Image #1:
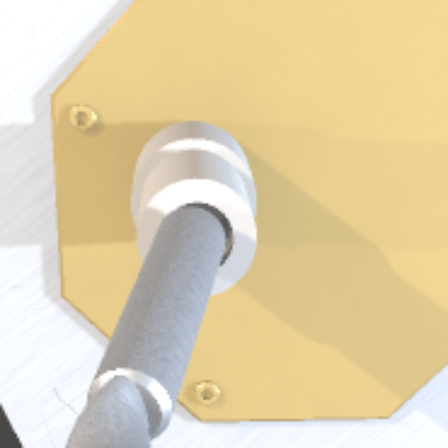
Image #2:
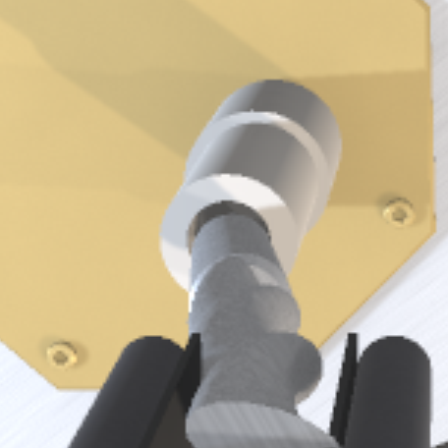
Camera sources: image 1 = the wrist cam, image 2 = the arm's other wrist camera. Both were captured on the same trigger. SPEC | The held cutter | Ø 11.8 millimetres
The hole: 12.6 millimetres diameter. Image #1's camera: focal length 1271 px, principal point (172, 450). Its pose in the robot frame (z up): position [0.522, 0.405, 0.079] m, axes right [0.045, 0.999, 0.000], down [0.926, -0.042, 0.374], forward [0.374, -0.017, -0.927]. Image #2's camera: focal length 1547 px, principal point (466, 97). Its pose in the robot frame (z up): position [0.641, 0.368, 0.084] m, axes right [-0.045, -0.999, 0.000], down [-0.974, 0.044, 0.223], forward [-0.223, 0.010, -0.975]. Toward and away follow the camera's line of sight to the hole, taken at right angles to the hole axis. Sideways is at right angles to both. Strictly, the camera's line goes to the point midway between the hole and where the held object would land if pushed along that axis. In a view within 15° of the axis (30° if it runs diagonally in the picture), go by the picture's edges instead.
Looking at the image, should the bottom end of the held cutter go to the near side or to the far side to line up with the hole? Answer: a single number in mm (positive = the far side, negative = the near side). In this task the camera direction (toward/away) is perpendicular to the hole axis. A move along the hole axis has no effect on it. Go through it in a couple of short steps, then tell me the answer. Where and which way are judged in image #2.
Image #2: leading end at (231, 253), hole at (228, 241)
Image #1: leading end at (192, 236), hole at (196, 239)
Let g be the gap along the axis, d the offset away from image #2's camera, and s the offset to the right in image #2
s ≈ 1.2 mm
In image #2 it looks 1.4 mm out along the axis: 0.34 g + 0.94 d - 0.01 s = 1.4
In image #1 it looks -0.5 mm out along the axis: 0.22 g - 0.84 d - 0.5 s = -0.5
Solving: g = 2.6 mm, d = 0.6 mm
So: -0.6
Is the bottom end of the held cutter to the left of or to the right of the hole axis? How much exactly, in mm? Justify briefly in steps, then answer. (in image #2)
Leading end at (231, 253), hole at (228, 241)
Gap along the axis ≈ 2.5 mm
Pushed straight in, it lands at (234, 247)
Its miss has a component of 7.8 px right
Scale that way ≈ 6.71 px/mm
Offset = 7.8 / 6.71 = 1.2 mm
So: 1.2 mm right
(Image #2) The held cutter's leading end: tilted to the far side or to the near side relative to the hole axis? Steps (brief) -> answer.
Leading end at (231, 253)
50 mm back along its center line: (240, 299)
If it were straight, that would be at (168, 390)
The difference has a component of 106.1 px to the near side
At about 8.03 px/mm, that's 106.1 / 8.03 = 13.2 mm
Its tail end leans asin(13.2 / 50) = 15° that way, so its leading end points to the far side
So: Far side
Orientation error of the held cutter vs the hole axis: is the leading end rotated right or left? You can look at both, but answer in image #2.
Left
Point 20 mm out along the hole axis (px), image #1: (199, 267)
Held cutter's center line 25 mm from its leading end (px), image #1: (167, 304)
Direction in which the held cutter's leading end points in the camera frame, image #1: [0.17, -0.56, 0.81]
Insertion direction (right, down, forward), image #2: [0.00, -0.22, 0.97]
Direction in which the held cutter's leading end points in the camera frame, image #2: [-0.17, -0.01, 0.99]
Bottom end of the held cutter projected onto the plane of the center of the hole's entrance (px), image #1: (192, 233)
